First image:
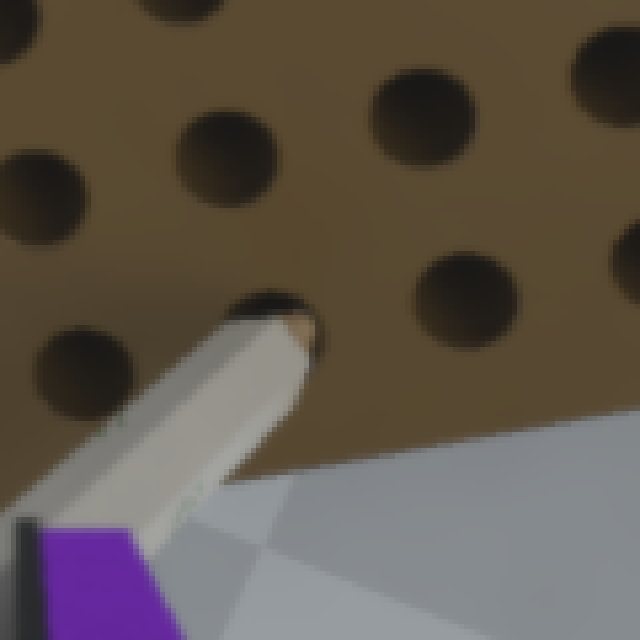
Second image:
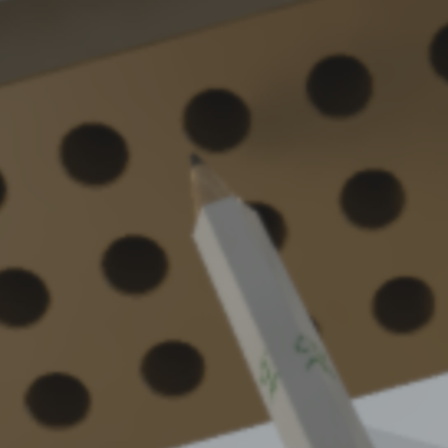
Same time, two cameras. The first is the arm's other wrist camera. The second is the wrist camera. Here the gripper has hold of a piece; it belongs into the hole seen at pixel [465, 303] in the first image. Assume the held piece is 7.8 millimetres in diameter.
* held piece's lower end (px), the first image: x=311, y=315
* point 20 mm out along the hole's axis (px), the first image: x=485, y=405
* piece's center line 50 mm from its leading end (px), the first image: x=131, y=486
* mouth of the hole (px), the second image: x=94, y=155
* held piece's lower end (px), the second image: x=192, y=155
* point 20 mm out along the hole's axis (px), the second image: x=78, y=218
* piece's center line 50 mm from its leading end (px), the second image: x=304, y=393
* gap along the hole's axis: 3 mm
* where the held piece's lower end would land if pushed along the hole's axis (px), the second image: x=193, y=147
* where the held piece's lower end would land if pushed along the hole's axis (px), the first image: x=310, y=303

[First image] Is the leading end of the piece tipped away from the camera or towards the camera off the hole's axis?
away

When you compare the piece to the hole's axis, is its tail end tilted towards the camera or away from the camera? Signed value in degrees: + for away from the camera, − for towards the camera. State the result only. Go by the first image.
-11

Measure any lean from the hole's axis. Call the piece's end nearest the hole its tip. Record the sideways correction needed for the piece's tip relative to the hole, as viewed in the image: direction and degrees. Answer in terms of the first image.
Left, 13°

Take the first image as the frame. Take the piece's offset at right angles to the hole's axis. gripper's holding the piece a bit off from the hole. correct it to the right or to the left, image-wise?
to the right

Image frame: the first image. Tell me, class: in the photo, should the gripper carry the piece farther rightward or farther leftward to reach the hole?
It should carry it farther rightward.

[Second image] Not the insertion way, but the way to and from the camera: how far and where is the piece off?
3 mm too close to the camera

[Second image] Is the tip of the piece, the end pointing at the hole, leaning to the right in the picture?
No
